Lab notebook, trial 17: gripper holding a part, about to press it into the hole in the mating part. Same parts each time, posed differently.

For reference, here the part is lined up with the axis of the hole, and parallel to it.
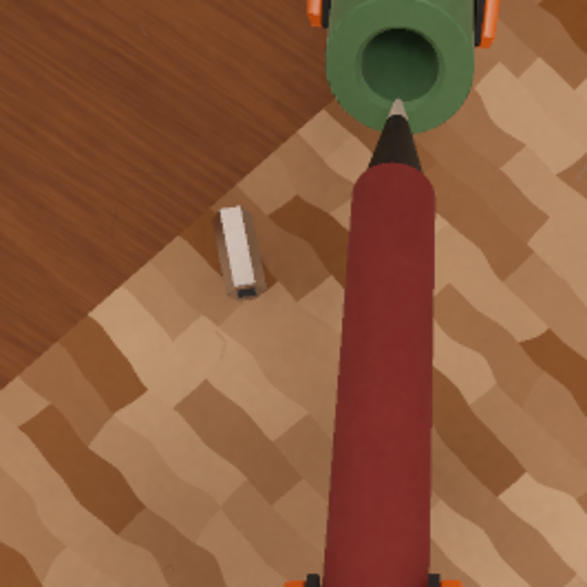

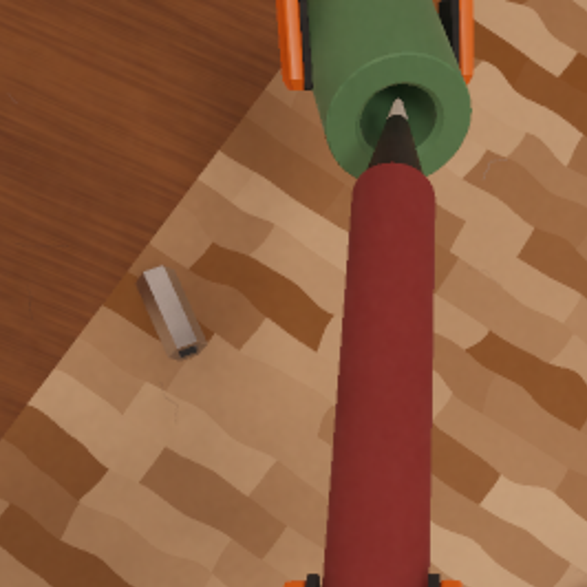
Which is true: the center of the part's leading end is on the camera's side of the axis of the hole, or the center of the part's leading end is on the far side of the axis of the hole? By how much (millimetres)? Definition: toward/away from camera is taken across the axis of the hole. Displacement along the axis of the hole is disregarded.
camera's side, 5 mm

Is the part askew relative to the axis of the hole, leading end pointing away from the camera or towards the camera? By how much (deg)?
away, 5°

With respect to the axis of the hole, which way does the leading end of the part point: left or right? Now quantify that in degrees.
right, 13°
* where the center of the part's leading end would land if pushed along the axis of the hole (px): (397, 101)
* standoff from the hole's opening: 0 mm

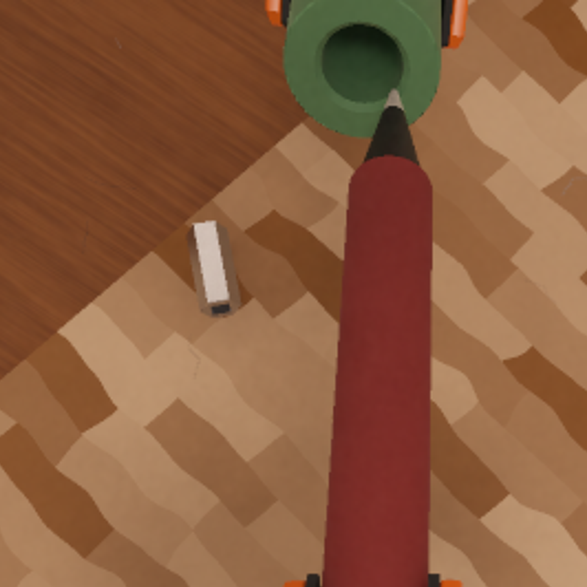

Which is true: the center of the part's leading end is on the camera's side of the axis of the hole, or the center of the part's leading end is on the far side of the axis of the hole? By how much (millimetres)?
far side, 4 mm

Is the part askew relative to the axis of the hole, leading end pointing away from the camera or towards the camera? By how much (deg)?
towards, 2°

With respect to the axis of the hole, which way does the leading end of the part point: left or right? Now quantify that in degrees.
left, 1°
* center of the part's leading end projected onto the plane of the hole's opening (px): (394, 92)
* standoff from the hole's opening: 0 mm

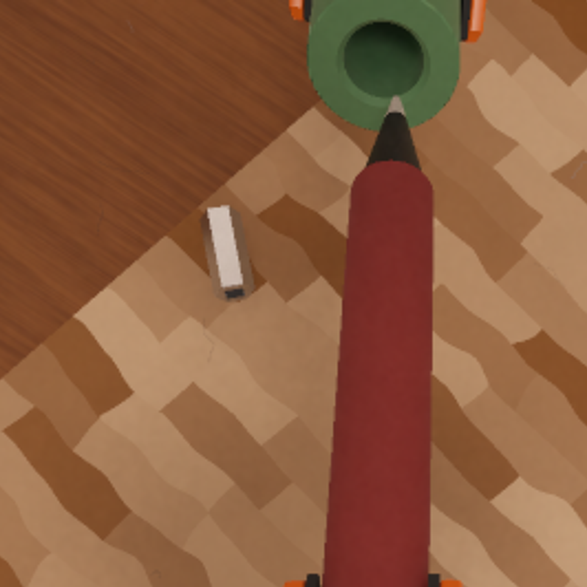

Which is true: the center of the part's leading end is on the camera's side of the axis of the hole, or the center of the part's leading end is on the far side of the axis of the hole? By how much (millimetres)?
far side, 4 mm

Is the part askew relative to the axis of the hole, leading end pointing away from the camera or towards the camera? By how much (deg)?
0°

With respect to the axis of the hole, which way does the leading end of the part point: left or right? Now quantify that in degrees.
0°
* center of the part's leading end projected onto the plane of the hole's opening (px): (397, 83)
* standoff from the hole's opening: 5 mm

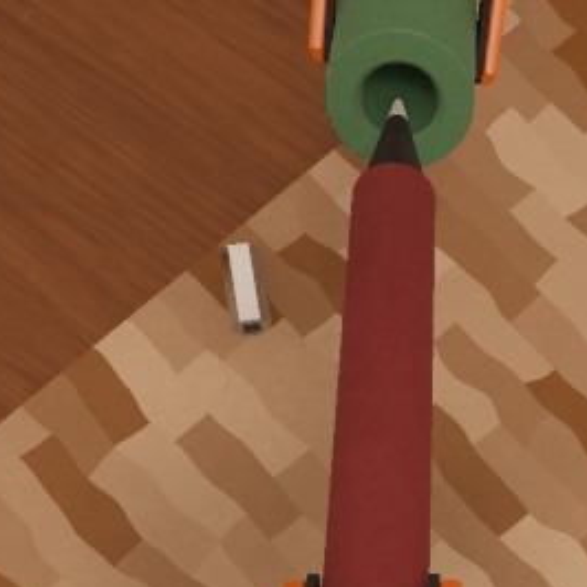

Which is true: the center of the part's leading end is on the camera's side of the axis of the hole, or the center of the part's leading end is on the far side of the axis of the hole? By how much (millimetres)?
camera's side, 3 mm

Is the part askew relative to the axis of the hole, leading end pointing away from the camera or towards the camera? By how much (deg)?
towards, 2°

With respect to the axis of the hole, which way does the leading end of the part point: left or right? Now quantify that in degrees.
left, 2°
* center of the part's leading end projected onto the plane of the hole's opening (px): (399, 91)
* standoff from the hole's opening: 4 mm

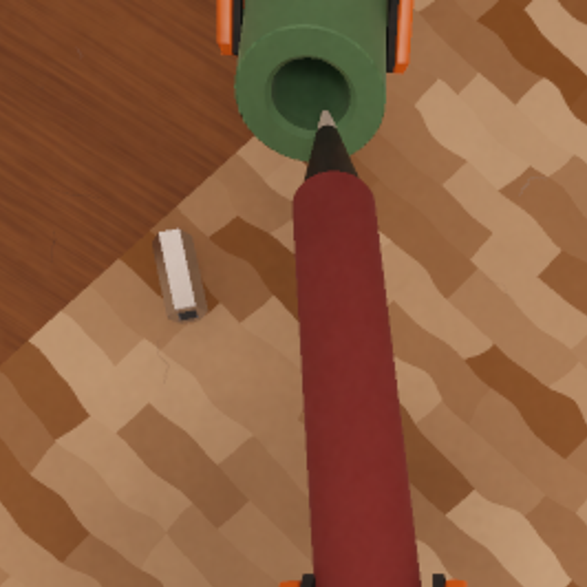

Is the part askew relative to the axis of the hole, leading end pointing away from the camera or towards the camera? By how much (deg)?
away, 2°

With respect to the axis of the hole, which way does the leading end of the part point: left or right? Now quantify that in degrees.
left, 5°
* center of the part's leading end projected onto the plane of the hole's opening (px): (326, 99)
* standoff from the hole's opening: 5 mm

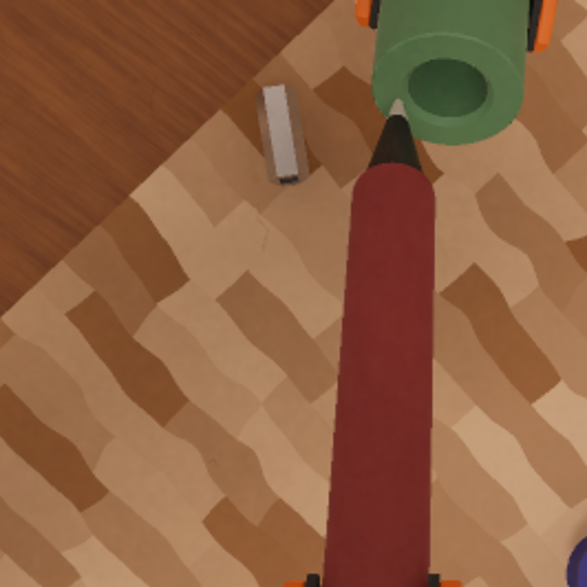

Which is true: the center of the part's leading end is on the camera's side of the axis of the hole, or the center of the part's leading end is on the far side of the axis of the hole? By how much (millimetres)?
far side, 1 mm

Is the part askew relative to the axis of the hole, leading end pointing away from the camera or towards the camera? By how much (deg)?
away, 15°

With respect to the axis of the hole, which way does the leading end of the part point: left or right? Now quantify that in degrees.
left, 2°
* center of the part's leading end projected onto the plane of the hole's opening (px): (399, 92)
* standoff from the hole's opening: 3 mm

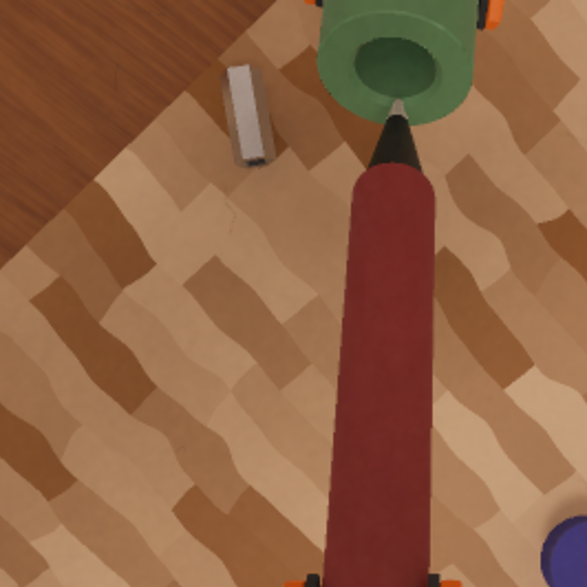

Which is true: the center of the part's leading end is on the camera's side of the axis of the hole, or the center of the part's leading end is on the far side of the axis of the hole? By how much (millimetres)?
far side, 5 mm

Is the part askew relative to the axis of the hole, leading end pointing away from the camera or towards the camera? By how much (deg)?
away, 16°

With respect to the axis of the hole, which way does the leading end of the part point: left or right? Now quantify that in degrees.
left, 2°
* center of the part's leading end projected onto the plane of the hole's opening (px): (399, 93)
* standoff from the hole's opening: 2 mm
